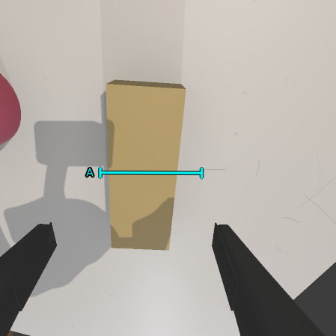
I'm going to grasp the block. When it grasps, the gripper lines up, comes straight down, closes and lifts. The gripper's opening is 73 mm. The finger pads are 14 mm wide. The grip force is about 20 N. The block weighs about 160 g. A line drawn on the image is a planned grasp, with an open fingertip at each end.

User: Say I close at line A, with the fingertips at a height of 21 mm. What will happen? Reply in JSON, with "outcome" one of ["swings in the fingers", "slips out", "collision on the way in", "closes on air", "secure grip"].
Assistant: {"outcome": "secure grip"}
